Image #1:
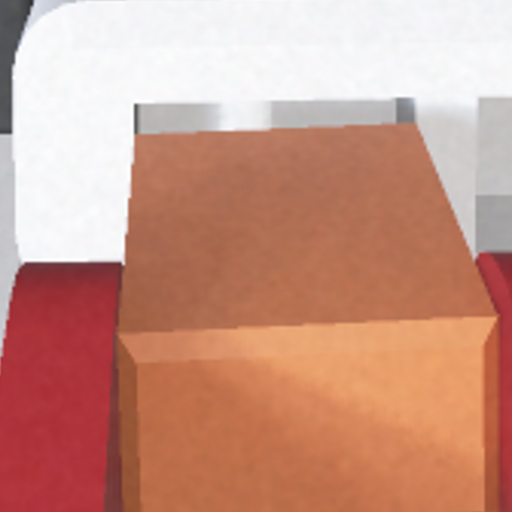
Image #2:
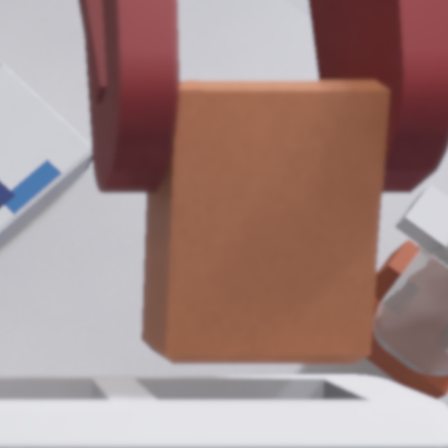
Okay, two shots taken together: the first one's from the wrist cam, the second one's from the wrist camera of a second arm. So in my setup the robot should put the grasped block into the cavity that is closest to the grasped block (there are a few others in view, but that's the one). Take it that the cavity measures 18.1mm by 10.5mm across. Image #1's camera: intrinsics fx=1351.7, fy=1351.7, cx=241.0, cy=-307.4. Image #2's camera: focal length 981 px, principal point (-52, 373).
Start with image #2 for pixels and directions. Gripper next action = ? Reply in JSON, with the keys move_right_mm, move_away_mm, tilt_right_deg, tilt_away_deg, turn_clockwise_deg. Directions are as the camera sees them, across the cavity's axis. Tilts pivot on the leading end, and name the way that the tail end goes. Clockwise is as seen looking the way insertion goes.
{"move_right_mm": -0.2, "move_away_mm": 0.1, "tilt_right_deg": 0, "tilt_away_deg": 0, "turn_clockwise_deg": 1}
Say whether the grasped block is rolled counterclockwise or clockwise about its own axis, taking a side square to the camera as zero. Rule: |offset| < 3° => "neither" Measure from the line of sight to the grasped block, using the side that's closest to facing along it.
counterclockwise
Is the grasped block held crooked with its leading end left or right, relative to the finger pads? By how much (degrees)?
0°
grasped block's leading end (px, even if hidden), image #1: (276, 197)
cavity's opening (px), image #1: (275, 179)
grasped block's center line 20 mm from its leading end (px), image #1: (305, 393)
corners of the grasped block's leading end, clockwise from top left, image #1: (149, 141), (400, 131), (402, 253), (153, 264)
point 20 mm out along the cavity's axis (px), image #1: (302, 361)
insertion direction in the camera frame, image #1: [-0.04, -0.09, 0.99]
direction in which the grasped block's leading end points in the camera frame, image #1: [-0.04, -0.09, 0.99]
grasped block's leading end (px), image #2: (249, 356)
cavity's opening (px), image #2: (245, 388)
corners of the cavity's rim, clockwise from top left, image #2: (134, 378), (324, 378), (371, 400), (157, 400)
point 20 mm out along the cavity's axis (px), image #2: (257, 160)
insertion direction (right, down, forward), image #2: [0.00, 0.99, 0.17]
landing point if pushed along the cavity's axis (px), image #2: (247, 389)
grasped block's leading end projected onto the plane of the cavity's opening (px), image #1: (273, 176)
